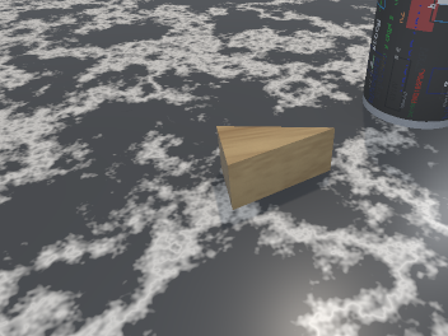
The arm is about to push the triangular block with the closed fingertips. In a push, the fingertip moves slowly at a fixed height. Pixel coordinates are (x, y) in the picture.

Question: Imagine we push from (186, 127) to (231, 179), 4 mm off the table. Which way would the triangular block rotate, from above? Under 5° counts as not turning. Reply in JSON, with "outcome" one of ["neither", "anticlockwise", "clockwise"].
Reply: {"outcome": "anticlockwise"}
